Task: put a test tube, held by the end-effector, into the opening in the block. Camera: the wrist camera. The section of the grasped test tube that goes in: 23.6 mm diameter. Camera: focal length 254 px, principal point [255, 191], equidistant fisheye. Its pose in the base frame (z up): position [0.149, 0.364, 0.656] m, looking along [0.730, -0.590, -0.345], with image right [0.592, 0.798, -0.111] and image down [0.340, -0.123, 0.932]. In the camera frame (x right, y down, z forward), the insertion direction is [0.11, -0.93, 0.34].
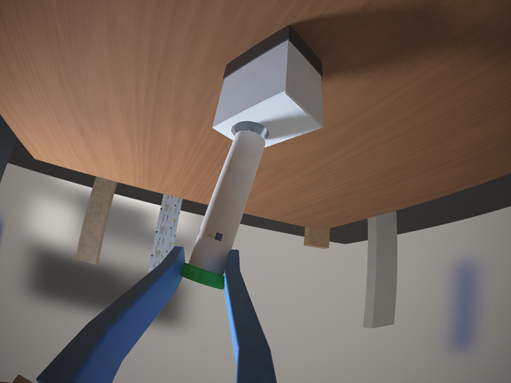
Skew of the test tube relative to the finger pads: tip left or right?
Right
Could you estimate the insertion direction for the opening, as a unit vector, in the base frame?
[0.00, 0.00, -1.00]
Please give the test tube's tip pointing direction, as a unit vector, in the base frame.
[0.11, 0.13, -0.98]
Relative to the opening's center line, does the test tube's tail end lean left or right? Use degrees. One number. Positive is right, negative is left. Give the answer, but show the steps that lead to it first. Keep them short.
Tip at [250, 138]
50 mm back along its center line: [229, 198]
If it were straight, that would be at [242, 201]
The difference has a component of 12.8 px left
At about 1.47 px/mm, that's 12.8 / 1.47 = 8.7 mm
Its tail end leans asin(8.7 / 50) = 10° that way, so its tip points right
Final answer: -10
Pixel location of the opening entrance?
[250, 132]
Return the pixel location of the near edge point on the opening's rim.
[251, 123]
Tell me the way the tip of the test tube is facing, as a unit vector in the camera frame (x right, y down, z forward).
[0.28, -0.90, 0.34]
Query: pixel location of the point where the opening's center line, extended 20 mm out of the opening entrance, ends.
[246, 155]
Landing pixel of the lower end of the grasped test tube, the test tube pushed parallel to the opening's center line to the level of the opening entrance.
[251, 133]
